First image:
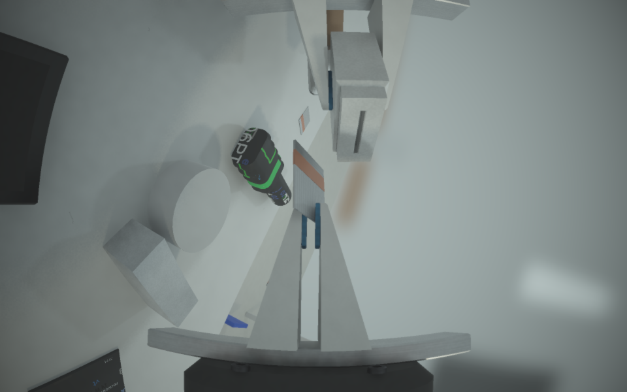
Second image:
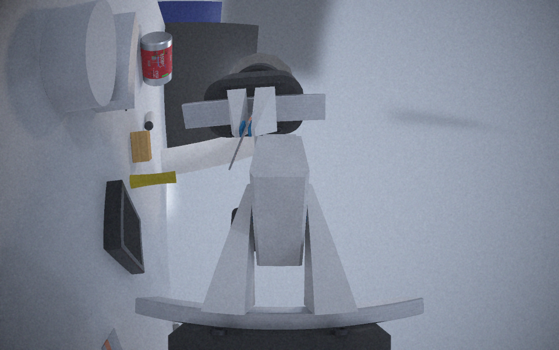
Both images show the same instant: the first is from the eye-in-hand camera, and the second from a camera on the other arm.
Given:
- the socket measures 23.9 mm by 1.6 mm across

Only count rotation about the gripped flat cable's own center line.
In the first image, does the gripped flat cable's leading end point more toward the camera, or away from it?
away
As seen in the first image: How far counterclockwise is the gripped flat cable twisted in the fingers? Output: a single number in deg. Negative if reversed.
27
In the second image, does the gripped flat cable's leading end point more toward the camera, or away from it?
toward
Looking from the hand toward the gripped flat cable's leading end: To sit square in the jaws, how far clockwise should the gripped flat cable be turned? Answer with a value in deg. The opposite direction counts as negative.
27
